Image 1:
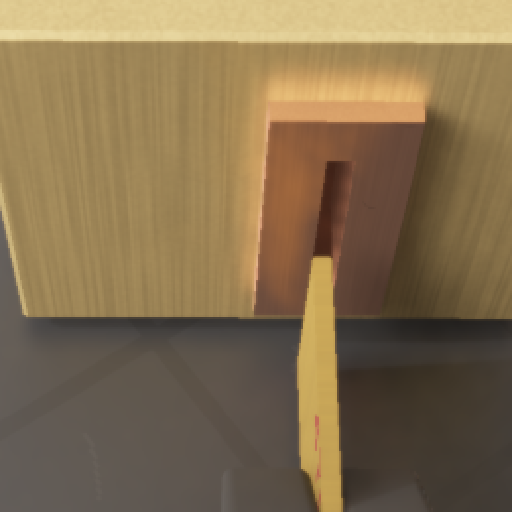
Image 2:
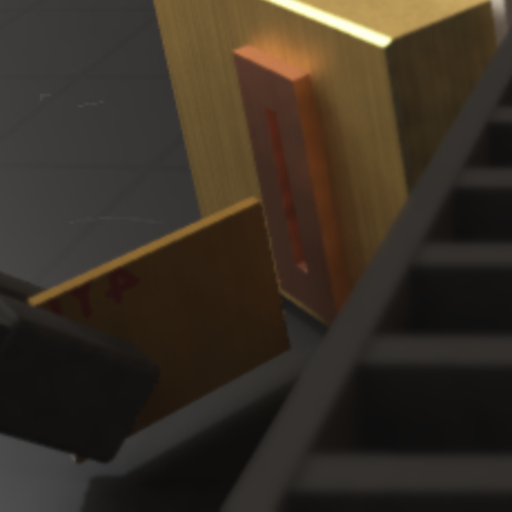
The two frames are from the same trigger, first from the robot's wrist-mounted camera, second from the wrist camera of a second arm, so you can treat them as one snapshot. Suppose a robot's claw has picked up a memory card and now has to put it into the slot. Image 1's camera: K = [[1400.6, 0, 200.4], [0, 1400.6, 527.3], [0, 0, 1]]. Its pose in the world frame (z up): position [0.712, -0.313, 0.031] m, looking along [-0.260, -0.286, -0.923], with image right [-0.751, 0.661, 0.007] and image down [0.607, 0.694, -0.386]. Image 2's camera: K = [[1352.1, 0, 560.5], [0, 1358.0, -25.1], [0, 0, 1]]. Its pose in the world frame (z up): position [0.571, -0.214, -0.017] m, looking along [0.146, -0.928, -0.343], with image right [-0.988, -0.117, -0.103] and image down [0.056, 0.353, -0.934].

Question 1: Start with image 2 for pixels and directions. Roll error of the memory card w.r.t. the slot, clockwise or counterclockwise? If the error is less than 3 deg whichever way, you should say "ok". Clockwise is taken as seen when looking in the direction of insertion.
ok

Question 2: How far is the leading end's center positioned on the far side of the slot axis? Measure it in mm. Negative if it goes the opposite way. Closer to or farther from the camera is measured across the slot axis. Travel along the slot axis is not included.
+7

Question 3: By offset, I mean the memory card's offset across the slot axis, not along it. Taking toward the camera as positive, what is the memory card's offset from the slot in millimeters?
-7 mm
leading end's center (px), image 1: (313, 311)
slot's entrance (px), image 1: (330, 229)
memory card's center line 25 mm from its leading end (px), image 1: (320, 498)
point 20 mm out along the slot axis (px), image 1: (336, 382)
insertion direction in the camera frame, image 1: [0.00, -0.92, 0.39]
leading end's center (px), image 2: (273, 273)
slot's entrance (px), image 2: (286, 191)
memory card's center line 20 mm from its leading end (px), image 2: (140, 339)
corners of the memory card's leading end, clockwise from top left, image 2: (253, 195), (261, 200), (291, 348), (284, 342)
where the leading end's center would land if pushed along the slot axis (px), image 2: (296, 261)
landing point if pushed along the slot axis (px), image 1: (312, 284)
